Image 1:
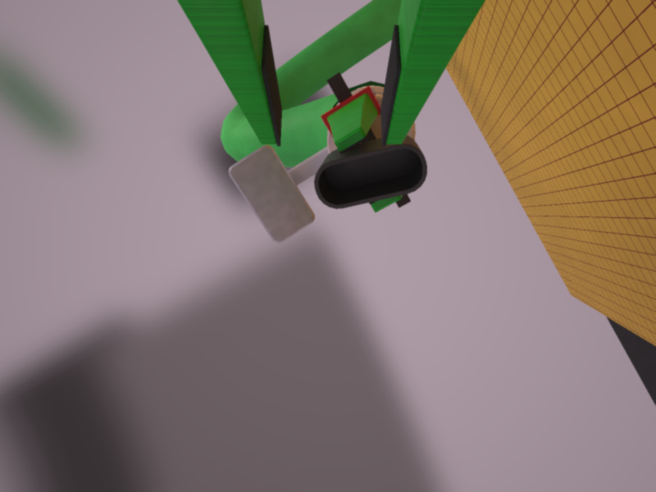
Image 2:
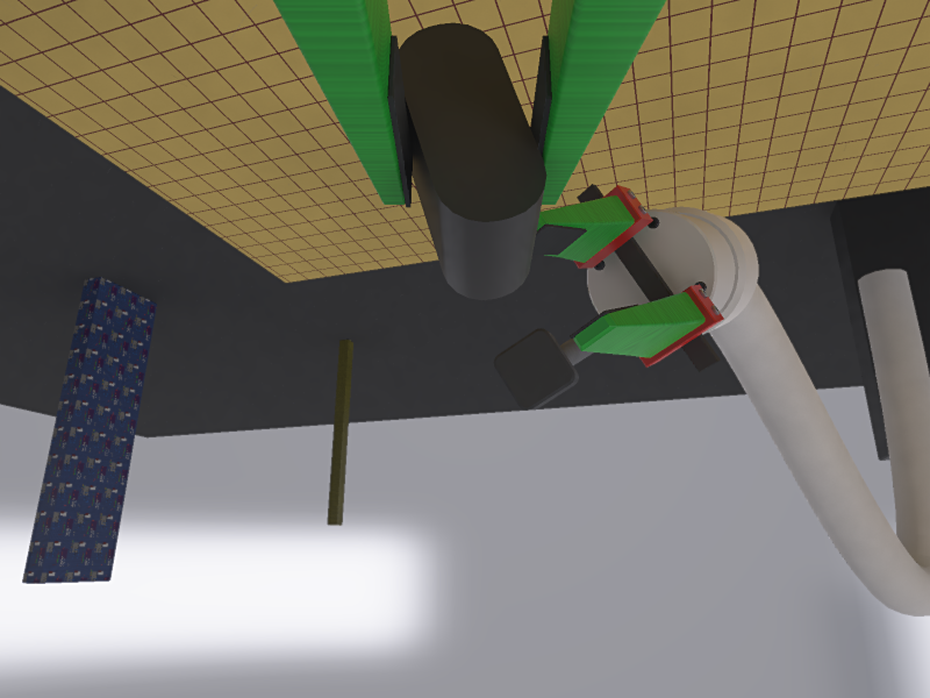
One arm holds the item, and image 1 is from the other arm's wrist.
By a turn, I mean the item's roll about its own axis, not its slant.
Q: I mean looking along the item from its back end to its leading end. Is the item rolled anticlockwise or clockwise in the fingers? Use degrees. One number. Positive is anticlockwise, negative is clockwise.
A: +17
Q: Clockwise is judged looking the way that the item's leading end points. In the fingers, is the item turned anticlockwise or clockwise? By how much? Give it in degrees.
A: anticlockwise, 17°
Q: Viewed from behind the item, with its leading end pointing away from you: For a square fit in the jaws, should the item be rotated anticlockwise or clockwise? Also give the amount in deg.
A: clockwise, 17°
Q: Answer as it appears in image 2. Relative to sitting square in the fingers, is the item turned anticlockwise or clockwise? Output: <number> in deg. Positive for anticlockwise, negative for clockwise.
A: +17
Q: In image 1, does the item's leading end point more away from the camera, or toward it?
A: toward
